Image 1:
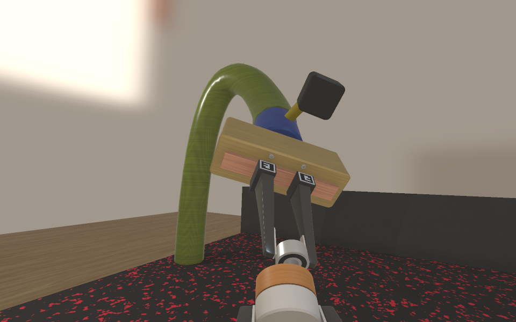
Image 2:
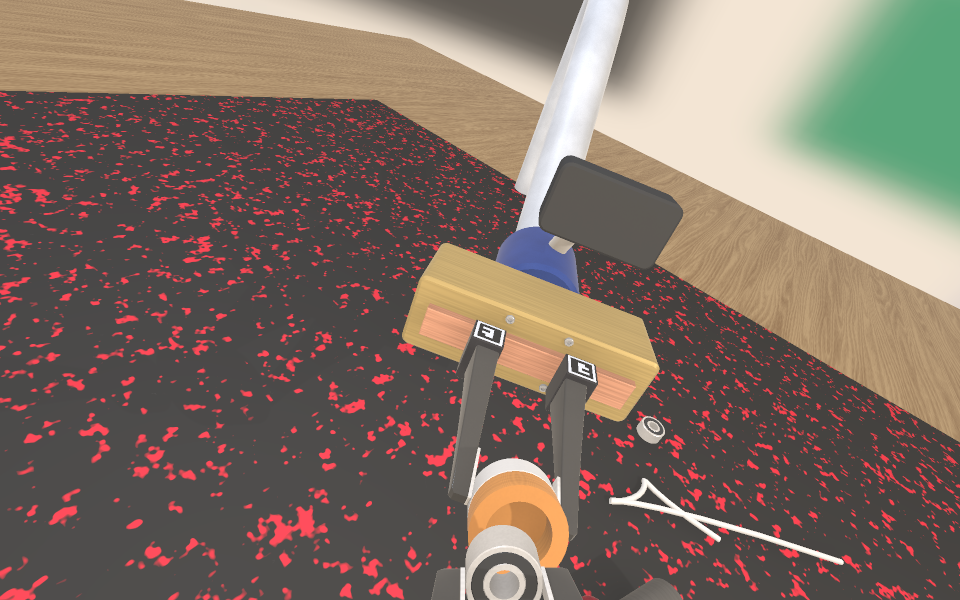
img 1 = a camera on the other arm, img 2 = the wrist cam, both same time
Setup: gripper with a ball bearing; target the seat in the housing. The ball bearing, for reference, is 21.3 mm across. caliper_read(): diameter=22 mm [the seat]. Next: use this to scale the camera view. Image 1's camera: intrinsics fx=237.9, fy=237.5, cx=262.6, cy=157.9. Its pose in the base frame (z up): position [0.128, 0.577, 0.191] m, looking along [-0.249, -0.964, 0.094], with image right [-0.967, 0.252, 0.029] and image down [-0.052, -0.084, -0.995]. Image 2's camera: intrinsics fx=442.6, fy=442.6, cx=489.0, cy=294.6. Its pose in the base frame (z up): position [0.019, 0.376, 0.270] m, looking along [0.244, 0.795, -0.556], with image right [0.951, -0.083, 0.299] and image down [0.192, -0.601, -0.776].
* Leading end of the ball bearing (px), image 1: (292, 263)
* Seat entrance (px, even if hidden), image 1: (284, 282)
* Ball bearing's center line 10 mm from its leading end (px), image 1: (290, 251)
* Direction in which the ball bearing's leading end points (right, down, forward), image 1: [0.00, 0.46, -0.89]
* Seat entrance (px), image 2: (518, 535)
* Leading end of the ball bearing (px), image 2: (501, 560)
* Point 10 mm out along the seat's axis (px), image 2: (522, 553)
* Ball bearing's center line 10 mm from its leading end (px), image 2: (504, 584)
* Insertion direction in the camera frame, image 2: [-0.05, 0.00, 1.00]
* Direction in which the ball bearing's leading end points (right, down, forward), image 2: [-0.04, -0.04, 1.00]
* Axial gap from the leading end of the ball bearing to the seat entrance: 13.5 mm
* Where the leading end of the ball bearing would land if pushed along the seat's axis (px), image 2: (498, 535)
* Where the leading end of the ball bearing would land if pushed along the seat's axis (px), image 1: (295, 284)
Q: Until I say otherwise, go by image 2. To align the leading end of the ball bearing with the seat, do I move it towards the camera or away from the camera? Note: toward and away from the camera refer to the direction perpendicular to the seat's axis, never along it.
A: Away
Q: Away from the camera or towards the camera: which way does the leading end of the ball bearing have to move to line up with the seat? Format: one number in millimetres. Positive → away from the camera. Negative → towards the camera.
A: 1.4
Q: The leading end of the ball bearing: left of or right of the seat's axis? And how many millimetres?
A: Left, 6.4 mm
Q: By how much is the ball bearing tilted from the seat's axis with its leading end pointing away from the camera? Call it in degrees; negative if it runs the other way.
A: -2
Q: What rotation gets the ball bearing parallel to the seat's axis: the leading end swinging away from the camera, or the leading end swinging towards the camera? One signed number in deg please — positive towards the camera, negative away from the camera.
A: -2
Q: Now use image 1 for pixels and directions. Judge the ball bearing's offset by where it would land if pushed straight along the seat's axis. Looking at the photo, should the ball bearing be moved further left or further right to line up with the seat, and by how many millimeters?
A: Further left, 5.9 mm
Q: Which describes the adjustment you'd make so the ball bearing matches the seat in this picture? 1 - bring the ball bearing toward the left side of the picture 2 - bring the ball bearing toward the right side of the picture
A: 1
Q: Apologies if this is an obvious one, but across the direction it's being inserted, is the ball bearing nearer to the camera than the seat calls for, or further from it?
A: further
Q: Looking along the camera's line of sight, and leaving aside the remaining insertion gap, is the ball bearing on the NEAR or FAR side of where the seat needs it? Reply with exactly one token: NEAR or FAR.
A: FAR
